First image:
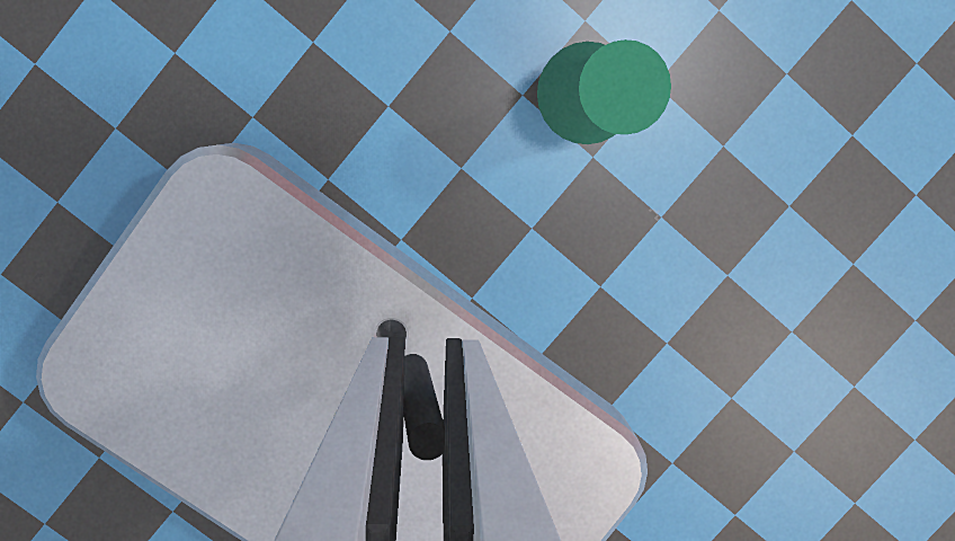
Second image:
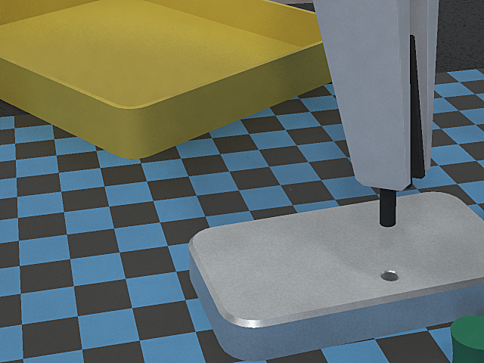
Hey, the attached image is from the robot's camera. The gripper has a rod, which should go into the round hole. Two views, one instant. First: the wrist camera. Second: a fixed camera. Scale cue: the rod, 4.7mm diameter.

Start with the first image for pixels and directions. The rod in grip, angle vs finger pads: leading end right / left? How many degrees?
5° left
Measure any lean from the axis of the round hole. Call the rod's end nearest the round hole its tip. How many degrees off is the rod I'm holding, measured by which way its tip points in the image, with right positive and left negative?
-5°
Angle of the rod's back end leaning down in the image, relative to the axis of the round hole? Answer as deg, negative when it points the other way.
1
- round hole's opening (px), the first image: (391, 334)
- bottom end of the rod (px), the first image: (412, 368)
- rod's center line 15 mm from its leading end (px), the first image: (419, 402)
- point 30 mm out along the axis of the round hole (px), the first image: (381, 387)
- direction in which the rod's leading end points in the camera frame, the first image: [-0.14, -0.19, 0.97]
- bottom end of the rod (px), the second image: (387, 222)
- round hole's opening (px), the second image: (389, 275)
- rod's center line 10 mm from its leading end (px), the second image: (387, 193)
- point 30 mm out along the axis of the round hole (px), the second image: (396, 188)
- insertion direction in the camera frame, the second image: [0.01, 0.89, 0.46]
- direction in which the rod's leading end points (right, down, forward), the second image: [0.08, 0.86, 0.51]
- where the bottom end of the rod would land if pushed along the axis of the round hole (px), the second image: (383, 281)
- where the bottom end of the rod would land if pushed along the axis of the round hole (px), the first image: (415, 335)
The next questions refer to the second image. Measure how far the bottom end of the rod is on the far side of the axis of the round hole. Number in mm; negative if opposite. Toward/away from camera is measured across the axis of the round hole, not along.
-3.6
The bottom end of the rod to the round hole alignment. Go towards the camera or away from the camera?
away
